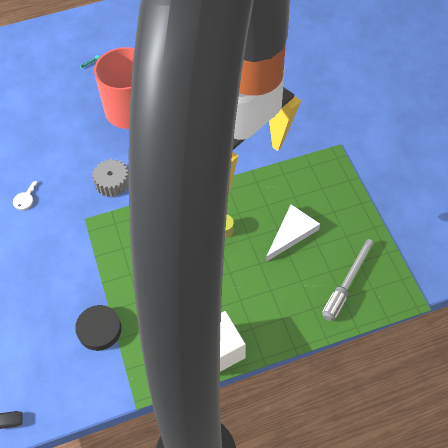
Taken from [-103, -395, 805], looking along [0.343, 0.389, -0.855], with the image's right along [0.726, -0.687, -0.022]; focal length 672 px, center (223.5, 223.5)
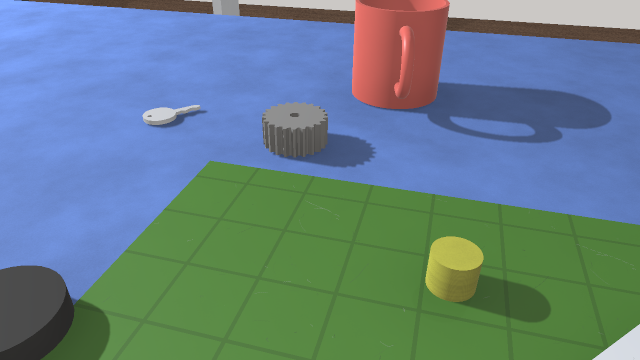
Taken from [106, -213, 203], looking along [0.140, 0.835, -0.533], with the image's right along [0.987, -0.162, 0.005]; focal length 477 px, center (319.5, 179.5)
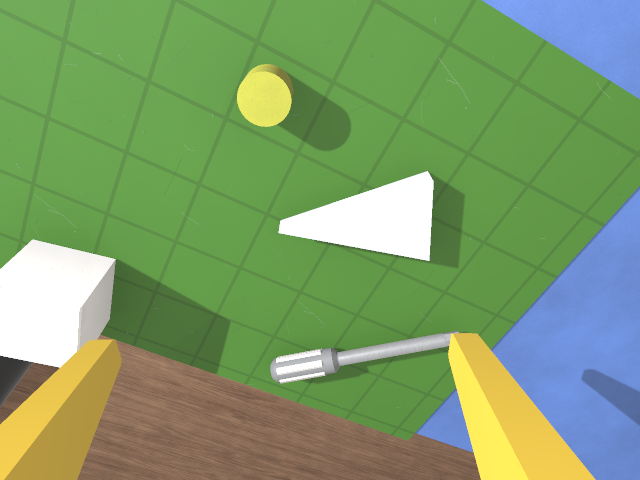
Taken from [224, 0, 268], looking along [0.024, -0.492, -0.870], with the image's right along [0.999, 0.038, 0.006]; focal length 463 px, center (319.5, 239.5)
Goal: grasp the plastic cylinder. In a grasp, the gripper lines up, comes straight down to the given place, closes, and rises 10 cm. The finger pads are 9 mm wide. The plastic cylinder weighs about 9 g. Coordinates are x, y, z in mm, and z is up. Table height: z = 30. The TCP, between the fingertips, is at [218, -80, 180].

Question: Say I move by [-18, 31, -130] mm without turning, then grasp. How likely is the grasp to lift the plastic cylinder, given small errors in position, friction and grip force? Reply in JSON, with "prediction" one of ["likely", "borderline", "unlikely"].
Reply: {"prediction": "borderline"}
